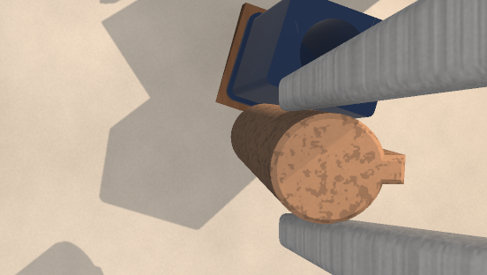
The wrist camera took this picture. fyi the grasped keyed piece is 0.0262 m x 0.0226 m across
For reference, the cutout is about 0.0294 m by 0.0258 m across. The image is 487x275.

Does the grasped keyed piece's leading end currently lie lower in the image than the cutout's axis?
Yes

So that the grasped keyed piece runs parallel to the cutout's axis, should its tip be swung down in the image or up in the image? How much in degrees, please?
3° down

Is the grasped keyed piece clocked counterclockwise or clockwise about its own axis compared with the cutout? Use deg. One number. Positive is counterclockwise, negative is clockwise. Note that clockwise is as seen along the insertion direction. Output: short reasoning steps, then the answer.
Across its tip, its midline runs from x=262, y=164 to x=264, y=107
Matched to the cutout, that would run from x=253, y=163 to x=273, y=108
So it's rolled about 18° counterclockwise
Answer: 18

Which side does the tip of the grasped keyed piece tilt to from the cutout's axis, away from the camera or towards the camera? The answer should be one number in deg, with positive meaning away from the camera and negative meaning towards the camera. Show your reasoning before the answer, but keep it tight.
Tip at x=263, y=136
50 mm back along its center line: x=295, y=152
If it were straight, that would be at x=335, y=131
The difference has a component of 41.7 px towards the camera
At about 3.76 px/mm, that's 41.7 / 3.76 = 11.1 mm
Its tail end leans asin(11.1 / 50) = 13° that way, so its tip points away from the camera
Answer: 13

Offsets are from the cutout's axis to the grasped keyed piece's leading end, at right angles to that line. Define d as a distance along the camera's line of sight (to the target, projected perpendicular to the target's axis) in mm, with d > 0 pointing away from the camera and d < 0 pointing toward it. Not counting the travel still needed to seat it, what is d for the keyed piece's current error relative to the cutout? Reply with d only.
-34.7

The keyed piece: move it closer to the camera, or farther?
Farther
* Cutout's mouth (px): x=333, y=54
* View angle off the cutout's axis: 29°
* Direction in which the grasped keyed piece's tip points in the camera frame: [0.09, -0.13, 0.99]
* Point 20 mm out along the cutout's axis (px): x=364, y=43
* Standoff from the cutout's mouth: 6.0 mm
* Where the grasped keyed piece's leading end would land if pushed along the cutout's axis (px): x=257, y=136
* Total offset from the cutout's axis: 41.4 mm
